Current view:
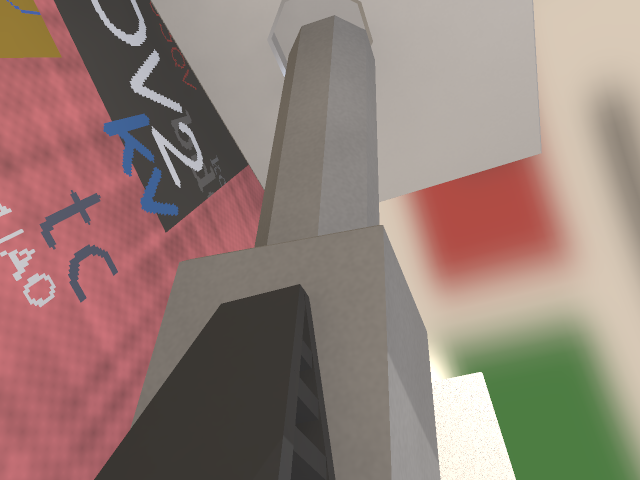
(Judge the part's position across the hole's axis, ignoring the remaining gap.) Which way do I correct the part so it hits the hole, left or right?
left
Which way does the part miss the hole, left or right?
right
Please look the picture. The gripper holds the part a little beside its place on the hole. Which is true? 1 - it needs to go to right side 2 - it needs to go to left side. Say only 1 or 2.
2
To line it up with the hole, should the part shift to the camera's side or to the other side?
the camera's side
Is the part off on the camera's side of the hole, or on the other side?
the other side
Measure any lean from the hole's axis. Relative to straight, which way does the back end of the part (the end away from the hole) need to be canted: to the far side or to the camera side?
Camera side
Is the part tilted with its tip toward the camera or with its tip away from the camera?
It's tilted 7° with its tip toward the camera.
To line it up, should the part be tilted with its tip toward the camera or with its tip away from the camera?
Tilt it 7° with its tip away from the camera.
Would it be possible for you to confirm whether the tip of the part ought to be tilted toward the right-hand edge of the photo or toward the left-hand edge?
It ought to be tilted toward the left-hand edge.
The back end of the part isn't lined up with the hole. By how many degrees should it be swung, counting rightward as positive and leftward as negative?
+6°
